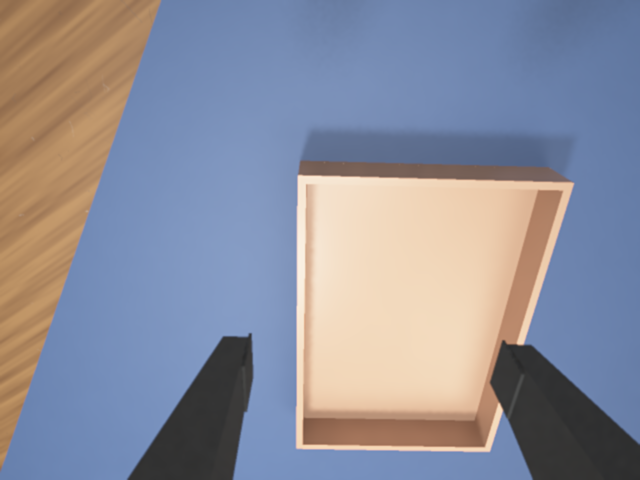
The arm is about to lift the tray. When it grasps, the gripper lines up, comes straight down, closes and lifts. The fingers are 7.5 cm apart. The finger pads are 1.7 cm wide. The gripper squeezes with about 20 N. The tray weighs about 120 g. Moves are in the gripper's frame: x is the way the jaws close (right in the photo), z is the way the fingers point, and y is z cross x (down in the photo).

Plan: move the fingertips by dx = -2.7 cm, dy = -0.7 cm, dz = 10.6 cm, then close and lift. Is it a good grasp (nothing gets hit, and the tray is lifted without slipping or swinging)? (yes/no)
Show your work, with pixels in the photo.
Open fingertips: (228, 201) and (372, 206)
Their height above the table: 1.6 cm
Way in: clear.
The fingers overlap it by 1.0 cm from their tips.
Width at the pads: 0.3 cm
Once gripped, the pads press on it head-on.
Weight: about 120 g
Center of mass: (405, 319), 10.3 cm horizontally from the middle of where it's gripped
The pads can hold that.
Answer: yes

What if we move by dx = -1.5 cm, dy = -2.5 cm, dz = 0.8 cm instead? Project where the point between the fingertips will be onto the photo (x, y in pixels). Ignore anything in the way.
(329, 273)

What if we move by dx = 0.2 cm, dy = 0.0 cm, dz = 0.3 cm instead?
(380, 352)

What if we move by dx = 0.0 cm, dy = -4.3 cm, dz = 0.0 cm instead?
(391, 231)

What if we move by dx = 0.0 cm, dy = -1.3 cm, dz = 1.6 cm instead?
(372, 293)

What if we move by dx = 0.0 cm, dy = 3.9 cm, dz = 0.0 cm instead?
(364, 443)

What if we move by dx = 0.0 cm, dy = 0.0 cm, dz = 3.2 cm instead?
(364, 297)

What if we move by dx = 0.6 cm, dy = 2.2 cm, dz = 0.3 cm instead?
(385, 401)
